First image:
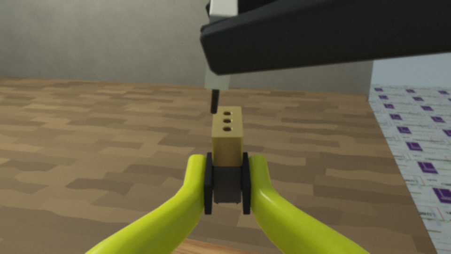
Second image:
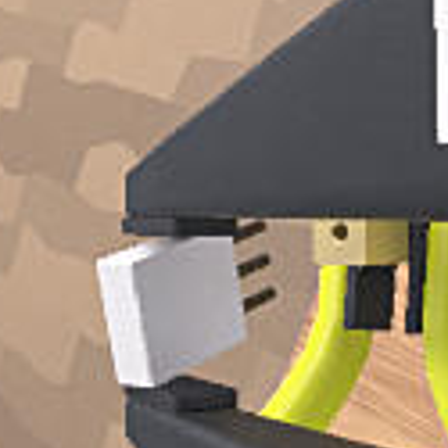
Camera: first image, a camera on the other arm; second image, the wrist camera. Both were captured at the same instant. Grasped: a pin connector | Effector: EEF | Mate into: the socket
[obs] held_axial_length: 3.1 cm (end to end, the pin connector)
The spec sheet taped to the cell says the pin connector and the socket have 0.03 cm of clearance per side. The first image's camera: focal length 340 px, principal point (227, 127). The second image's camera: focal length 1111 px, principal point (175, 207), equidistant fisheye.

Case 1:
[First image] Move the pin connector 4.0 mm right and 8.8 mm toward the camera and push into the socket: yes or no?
No. That move goes the wrong way. Swing the pin connector's tail end 6° left and 13° away from the camera, pivoting on its tip. Shift the pin connector 4.0 mm right and 8.8 mm away from the camera. Then slide it straight in.

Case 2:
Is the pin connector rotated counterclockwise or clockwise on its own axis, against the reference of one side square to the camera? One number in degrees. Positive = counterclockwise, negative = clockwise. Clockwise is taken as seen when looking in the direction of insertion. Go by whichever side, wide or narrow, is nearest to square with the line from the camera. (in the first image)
+2
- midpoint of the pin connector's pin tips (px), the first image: (214, 100)
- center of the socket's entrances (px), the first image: (227, 120)
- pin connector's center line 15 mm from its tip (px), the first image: (218, 57)
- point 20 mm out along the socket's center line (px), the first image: (227, 64)
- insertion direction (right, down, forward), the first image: [0.00, 0.85, 0.53]
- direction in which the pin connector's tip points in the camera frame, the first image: [-0.10, 0.70, 0.71]
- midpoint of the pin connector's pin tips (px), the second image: (265, 259)
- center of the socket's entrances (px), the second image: (339, 198)
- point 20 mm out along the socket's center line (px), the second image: (250, 197)
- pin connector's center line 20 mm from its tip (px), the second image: (179, 299)
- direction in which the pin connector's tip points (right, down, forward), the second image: [0.63, -0.23, 0.74]
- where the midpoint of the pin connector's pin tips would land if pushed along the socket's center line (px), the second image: (319, 256)
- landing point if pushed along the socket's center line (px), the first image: (215, 135)

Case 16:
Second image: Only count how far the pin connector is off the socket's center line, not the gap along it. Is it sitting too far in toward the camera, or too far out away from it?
Too far out away from it

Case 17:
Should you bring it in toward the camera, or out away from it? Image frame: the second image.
In toward the camera
